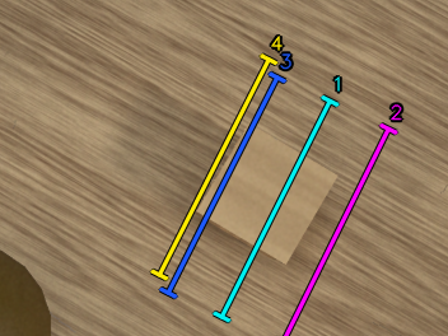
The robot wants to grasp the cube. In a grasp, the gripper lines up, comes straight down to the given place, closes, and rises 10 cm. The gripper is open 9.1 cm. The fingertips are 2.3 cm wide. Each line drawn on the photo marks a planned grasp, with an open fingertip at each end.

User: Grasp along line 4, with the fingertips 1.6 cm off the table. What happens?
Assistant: It's held firmly, and lifts cleanly.
